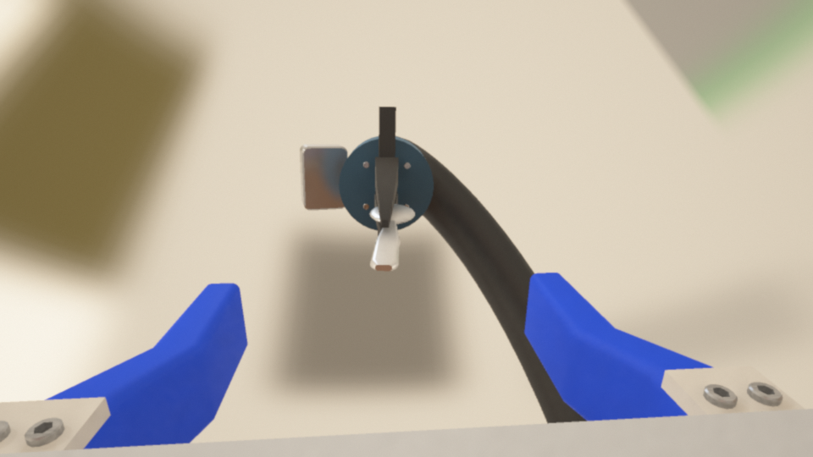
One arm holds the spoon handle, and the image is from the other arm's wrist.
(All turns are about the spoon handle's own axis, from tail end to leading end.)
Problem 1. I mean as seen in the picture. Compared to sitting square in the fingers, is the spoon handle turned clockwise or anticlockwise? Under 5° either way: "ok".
ok
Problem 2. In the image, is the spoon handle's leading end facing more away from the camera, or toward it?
toward
